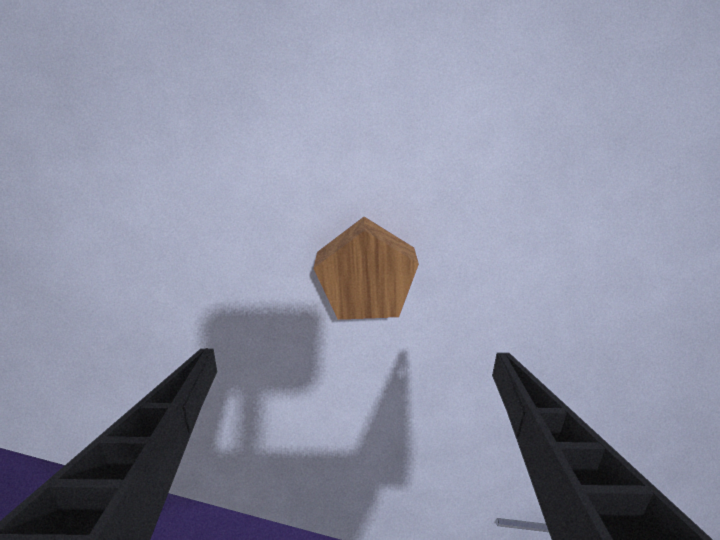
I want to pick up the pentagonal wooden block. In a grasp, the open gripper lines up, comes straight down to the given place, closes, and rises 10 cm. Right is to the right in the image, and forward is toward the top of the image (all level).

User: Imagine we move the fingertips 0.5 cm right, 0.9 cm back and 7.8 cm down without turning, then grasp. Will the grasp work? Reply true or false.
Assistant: true

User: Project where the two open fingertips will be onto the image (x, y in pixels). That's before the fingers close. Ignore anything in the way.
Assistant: [274, 274] and [457, 276]

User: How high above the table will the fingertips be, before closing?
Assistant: 1.5 cm
